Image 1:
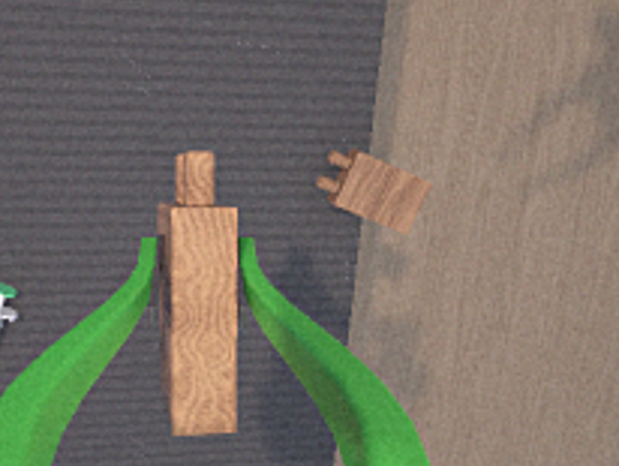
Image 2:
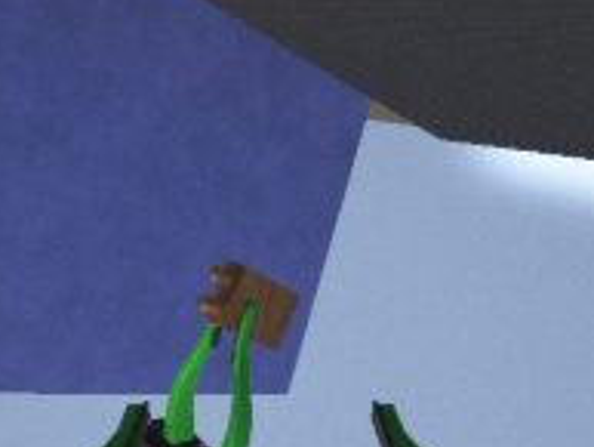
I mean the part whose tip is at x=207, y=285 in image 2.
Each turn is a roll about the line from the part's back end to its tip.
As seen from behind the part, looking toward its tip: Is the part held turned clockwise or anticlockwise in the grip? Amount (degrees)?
8° clockwise
